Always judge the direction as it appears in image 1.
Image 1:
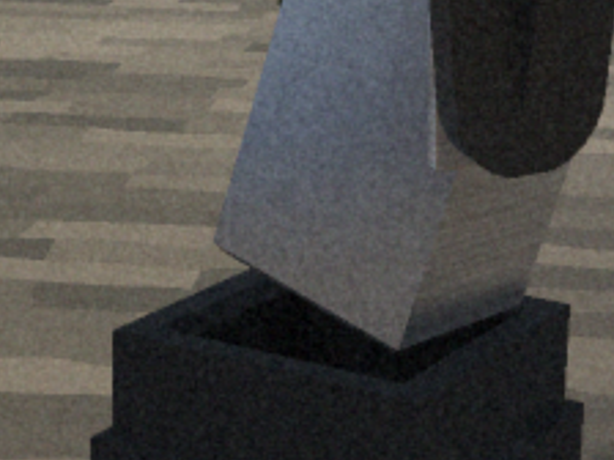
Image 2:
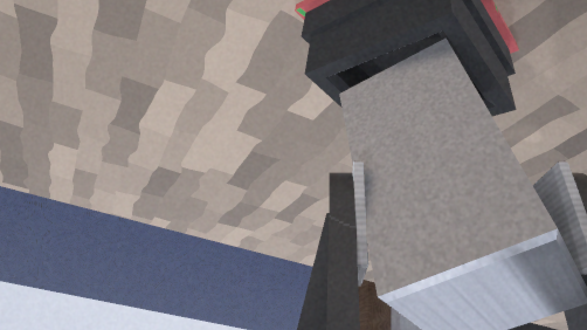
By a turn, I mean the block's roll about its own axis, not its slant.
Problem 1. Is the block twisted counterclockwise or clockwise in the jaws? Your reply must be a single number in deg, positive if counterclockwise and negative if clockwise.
+31

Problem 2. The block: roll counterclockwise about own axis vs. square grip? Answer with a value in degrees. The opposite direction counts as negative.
+31
